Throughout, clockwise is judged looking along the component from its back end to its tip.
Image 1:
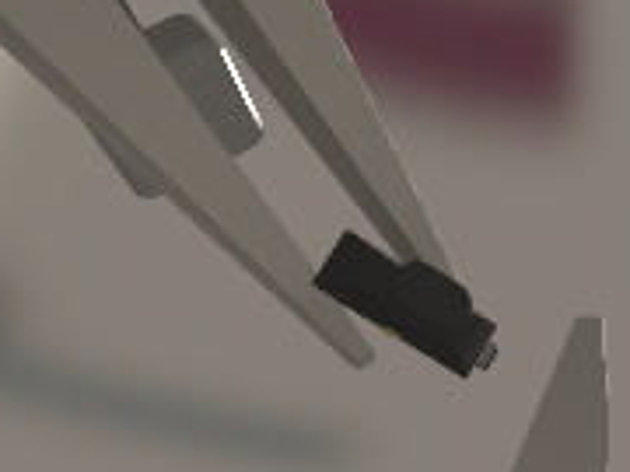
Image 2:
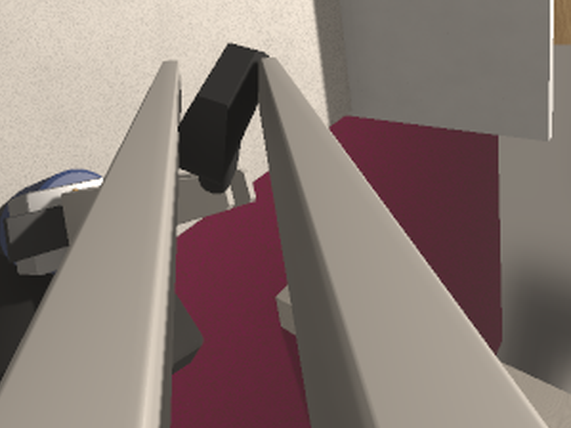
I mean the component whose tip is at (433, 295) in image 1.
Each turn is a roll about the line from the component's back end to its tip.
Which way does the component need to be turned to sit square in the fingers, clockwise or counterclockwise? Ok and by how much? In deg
24° counterclockwise
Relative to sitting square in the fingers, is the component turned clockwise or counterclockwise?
clockwise
